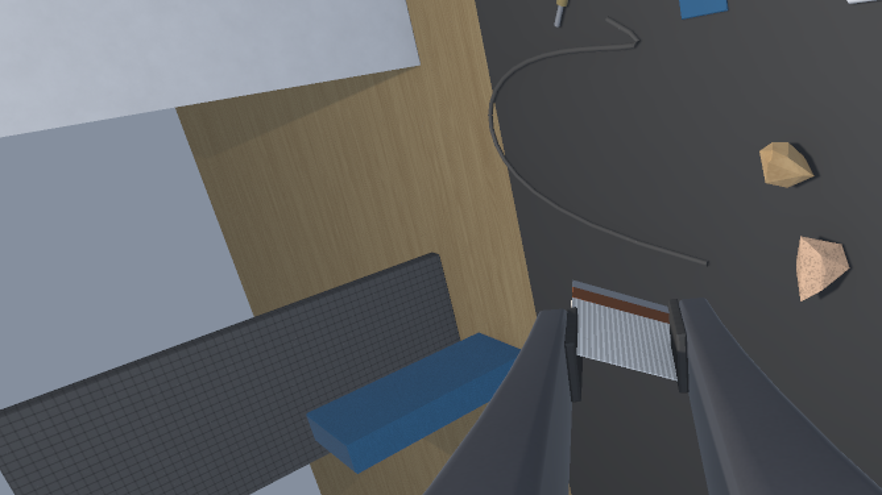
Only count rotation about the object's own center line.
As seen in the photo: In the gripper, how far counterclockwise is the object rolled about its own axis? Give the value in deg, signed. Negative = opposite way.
-22.6
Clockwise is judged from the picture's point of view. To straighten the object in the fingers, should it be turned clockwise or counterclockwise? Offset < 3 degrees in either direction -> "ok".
counterclockwise
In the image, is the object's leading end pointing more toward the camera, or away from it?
away
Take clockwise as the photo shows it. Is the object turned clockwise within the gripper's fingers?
yes
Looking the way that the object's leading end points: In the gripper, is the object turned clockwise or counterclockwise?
clockwise
